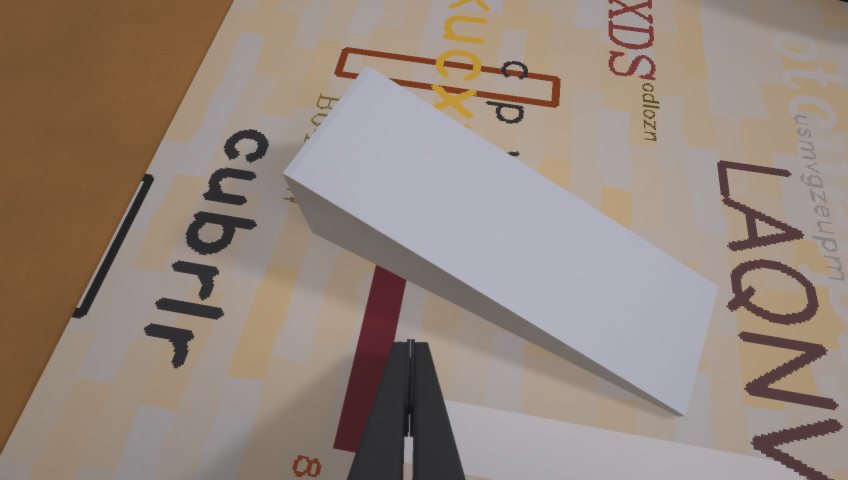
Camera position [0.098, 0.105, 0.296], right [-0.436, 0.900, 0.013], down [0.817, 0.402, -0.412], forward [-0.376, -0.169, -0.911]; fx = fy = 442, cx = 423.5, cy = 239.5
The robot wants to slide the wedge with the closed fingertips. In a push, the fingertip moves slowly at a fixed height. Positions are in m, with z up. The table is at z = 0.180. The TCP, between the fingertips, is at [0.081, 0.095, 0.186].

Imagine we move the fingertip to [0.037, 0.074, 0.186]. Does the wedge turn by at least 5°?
Yes.
